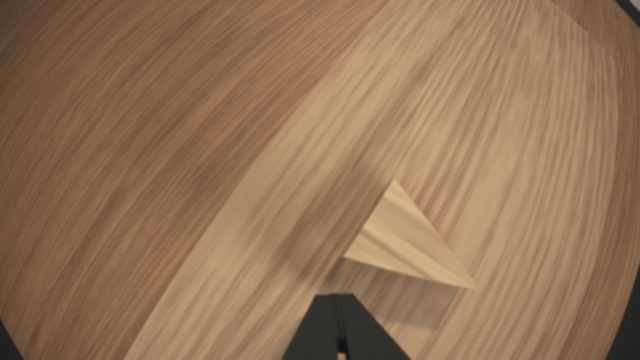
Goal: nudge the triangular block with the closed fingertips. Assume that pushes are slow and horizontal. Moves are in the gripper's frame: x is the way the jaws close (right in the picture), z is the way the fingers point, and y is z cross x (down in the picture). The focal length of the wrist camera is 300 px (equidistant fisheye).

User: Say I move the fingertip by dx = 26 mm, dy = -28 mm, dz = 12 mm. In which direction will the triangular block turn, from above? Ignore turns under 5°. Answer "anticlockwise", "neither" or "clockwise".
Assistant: clockwise

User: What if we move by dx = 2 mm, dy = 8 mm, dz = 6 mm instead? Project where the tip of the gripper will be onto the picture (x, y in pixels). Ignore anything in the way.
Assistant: (335, 307)
